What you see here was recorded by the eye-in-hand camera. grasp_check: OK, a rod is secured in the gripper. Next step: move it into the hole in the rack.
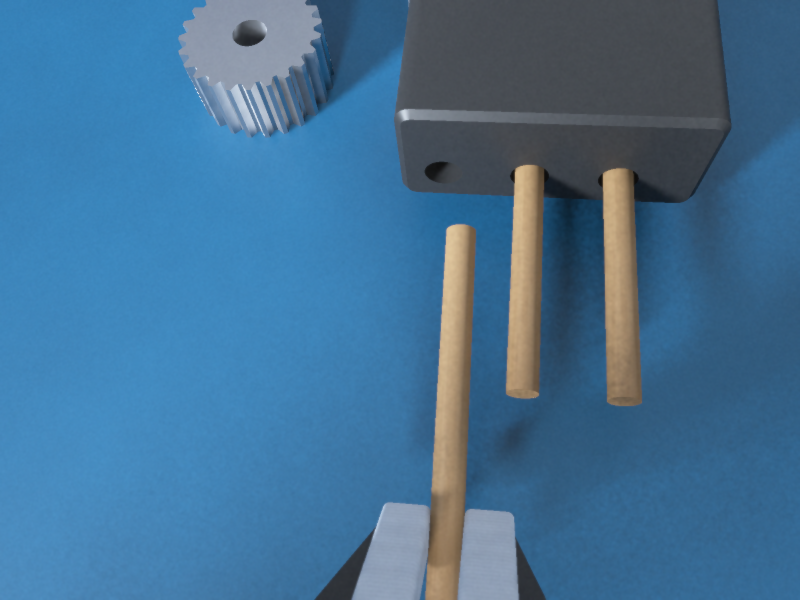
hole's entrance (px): (443, 172)
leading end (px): (461, 231)
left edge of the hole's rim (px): (424, 171)
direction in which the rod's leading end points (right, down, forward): [0.08, -0.93, 0.36]
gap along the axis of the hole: 15 mm
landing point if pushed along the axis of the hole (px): (465, 171)
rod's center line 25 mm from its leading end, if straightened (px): (452, 344)
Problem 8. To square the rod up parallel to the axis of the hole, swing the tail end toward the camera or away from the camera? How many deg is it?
2° toward
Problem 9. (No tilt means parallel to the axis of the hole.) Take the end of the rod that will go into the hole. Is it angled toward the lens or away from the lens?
Toward the lens
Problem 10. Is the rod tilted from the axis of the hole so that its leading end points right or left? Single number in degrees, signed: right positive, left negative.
-1
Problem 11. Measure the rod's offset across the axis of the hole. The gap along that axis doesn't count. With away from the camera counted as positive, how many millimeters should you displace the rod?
1 mm
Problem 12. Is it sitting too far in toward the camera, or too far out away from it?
Too far in toward the camera
